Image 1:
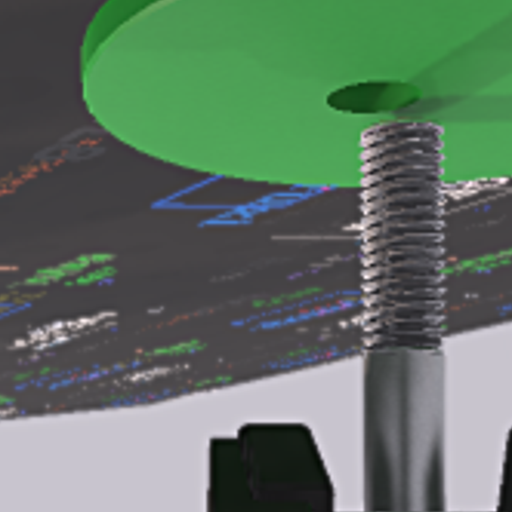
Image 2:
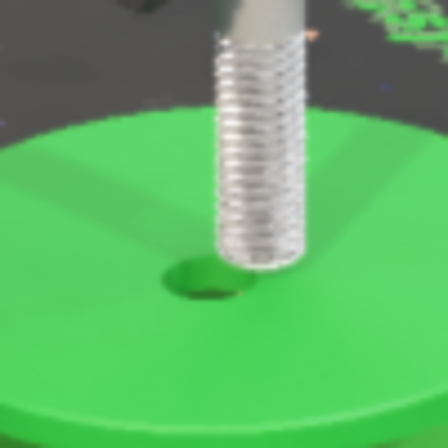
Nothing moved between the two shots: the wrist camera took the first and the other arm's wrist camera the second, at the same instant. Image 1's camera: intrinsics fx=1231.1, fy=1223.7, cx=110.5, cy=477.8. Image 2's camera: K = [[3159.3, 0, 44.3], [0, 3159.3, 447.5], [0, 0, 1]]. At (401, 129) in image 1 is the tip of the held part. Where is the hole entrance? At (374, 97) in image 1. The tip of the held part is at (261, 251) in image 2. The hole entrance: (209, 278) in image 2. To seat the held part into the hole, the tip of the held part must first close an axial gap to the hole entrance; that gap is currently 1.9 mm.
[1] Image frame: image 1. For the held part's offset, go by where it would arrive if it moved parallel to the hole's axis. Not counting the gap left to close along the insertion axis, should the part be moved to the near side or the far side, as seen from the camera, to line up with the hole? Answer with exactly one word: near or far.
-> near

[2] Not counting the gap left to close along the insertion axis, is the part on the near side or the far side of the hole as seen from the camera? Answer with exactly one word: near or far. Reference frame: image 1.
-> far

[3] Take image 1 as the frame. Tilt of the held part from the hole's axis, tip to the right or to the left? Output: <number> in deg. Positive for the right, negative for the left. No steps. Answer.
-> 0

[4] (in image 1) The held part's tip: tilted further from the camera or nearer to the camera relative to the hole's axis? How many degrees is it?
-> 1 deg nearer

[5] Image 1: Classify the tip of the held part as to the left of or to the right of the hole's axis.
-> Right

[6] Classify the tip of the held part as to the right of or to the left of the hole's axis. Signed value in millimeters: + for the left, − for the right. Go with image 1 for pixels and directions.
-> -2.5
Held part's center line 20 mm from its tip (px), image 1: (403, 336)
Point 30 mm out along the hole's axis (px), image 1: (377, 416)
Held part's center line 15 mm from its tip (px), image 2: (260, 99)
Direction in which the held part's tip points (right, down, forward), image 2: [0.04, 0.86, 0.51]
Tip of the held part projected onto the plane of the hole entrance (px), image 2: (261, 269)
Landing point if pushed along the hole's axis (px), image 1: (401, 110)

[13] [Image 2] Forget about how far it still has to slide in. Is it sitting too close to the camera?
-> No

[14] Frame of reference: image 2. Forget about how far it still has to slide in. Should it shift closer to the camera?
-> Yes
